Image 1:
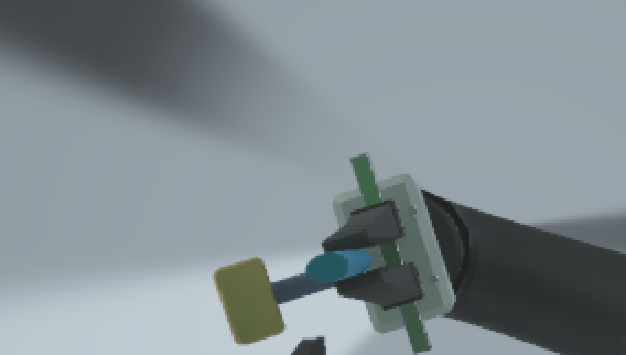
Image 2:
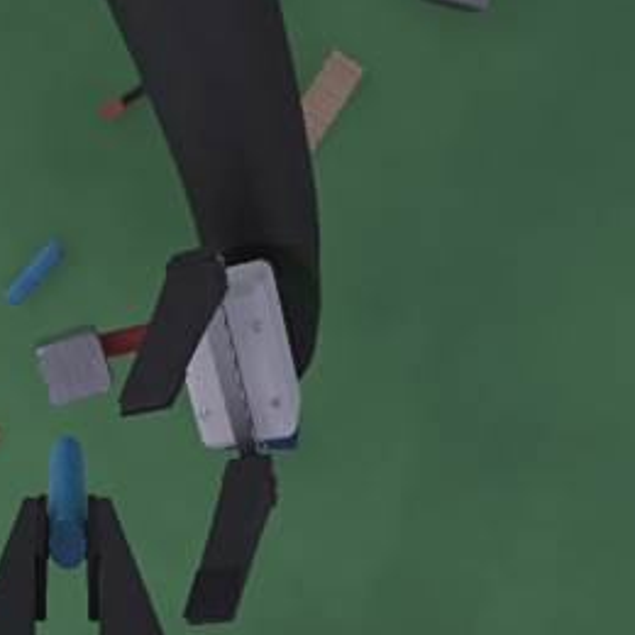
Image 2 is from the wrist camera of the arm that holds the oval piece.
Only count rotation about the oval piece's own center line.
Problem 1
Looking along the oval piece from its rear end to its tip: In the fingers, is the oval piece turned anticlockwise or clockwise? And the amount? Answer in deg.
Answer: Anticlockwise, 5°
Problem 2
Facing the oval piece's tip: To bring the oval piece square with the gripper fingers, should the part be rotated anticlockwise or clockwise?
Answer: Anticlockwise
